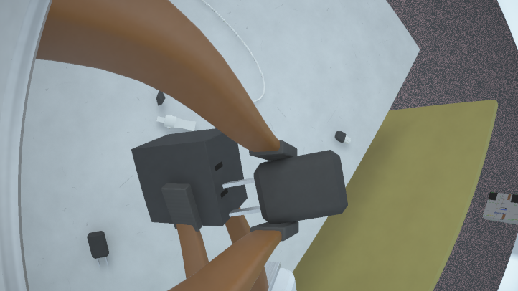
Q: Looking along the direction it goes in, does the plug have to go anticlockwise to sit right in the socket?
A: Yes
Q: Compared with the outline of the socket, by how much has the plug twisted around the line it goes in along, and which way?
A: Clockwise, 11°.
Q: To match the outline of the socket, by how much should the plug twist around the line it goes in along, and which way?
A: Anticlockwise, 11°.
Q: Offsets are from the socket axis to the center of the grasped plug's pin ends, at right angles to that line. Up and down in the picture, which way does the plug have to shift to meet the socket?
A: Up
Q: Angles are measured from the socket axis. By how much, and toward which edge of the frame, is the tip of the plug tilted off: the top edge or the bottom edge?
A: 8° toward the bottom edge
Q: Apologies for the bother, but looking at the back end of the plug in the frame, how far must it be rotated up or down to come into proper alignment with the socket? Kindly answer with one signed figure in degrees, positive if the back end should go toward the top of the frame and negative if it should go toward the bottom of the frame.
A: -8°
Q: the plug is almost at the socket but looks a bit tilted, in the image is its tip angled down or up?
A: its tip is angled down.
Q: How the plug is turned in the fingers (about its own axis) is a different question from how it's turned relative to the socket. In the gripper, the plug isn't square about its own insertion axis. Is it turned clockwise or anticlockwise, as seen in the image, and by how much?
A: anticlockwise, 11°
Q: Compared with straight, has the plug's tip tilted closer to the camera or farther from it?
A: Closer to the camera.
